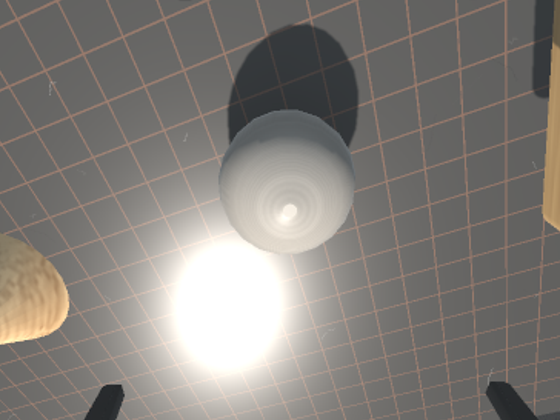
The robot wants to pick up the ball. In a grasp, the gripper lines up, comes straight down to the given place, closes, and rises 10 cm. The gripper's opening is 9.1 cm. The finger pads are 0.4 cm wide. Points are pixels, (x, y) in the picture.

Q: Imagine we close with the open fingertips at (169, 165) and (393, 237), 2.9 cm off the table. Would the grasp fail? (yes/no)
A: no
